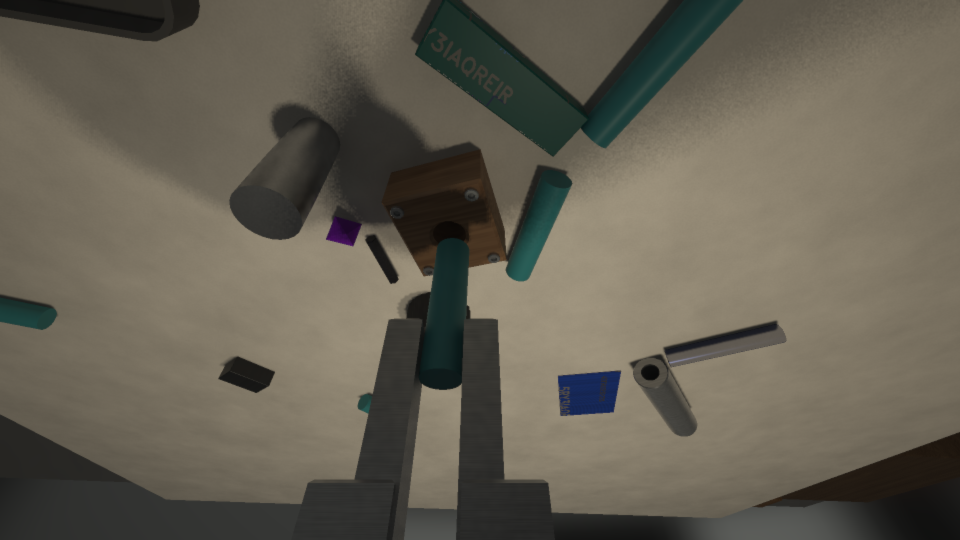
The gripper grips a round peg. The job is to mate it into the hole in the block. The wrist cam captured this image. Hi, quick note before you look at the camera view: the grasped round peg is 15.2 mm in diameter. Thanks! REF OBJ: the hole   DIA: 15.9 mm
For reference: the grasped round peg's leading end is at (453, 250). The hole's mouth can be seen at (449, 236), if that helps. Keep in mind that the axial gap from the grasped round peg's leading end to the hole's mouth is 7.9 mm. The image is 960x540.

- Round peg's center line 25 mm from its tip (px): (449, 291)
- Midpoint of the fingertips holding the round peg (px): (445, 329)
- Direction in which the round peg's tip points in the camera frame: [0.01, -0.71, 0.70]
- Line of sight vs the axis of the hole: 41 deg
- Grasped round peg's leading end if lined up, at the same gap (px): (448, 247)
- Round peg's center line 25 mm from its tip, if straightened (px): (449, 291)
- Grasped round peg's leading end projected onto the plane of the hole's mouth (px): (454, 239)
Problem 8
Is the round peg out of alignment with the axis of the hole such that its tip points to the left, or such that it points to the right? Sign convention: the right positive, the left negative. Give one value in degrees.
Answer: +1
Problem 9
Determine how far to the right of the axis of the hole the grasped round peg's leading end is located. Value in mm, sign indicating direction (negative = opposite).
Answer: +2.4
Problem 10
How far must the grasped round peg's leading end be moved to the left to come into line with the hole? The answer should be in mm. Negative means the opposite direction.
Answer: +2.4
